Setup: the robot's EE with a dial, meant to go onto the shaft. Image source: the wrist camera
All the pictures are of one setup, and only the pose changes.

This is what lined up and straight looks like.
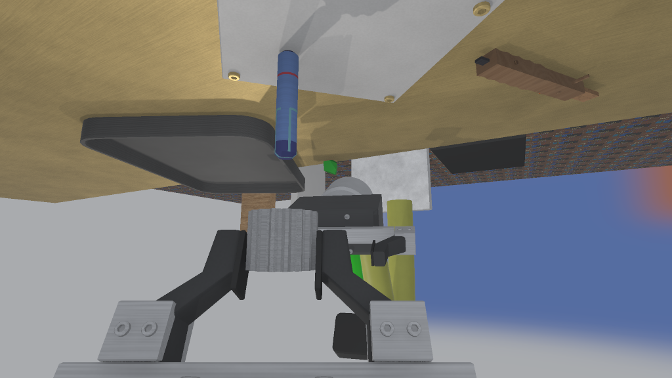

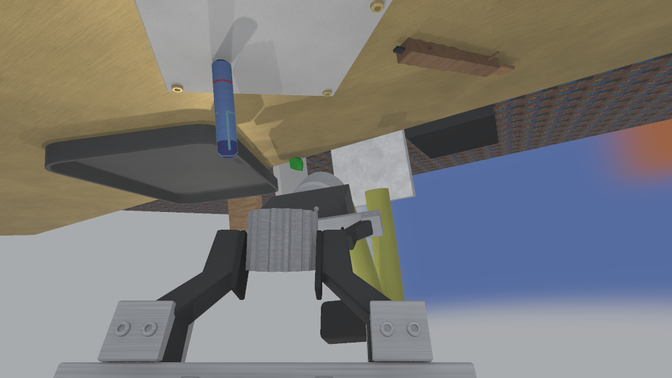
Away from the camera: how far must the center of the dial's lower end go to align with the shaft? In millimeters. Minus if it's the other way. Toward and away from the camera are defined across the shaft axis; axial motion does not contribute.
18.8

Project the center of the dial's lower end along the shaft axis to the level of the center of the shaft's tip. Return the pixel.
(276, 139)
